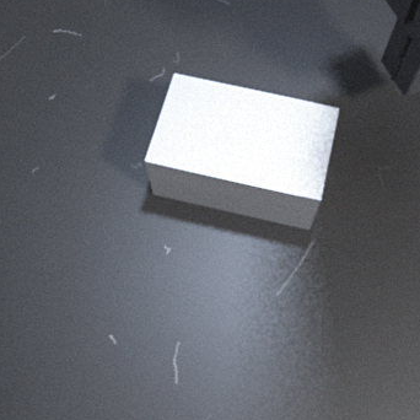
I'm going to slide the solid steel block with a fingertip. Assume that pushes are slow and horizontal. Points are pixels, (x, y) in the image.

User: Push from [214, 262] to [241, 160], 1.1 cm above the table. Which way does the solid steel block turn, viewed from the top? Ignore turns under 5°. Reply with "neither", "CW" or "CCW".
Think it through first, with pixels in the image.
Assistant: In the image, it goes mostly up.
The center of mass is at [243, 152]. Projected to the push's height, it's at [242, 158].
The push's line passes through the center of mass.
Pushing up, through the center of mass, slides it with almost no turn.
Answer: neither
